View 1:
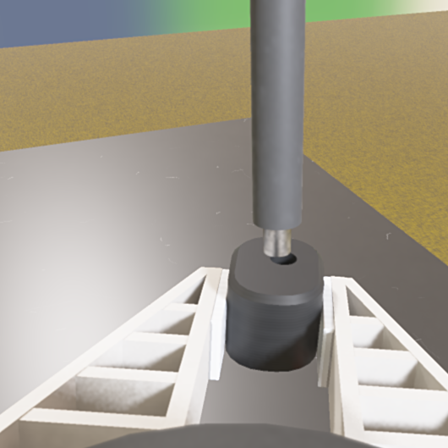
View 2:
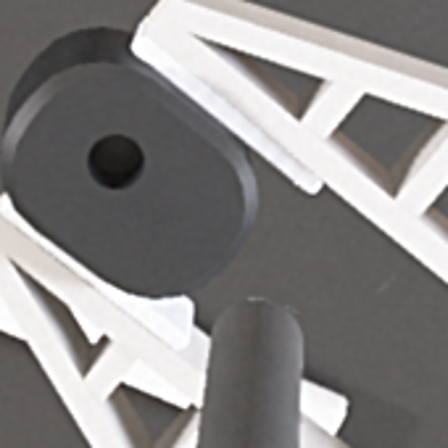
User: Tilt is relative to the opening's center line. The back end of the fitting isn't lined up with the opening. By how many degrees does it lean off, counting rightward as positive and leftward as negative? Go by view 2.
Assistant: -5.4°
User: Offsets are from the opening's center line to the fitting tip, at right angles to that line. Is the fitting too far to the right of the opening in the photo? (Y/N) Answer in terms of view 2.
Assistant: Y
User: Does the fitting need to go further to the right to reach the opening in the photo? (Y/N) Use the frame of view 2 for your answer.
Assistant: N
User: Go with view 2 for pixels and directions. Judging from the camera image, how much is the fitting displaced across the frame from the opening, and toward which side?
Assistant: 11 mm toward the right
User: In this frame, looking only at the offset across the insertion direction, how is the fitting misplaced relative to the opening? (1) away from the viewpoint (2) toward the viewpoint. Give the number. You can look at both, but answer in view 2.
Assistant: 1
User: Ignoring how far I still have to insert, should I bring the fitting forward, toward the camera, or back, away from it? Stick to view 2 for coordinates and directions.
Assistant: I should bring it forward.
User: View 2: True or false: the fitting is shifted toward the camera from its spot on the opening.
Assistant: False
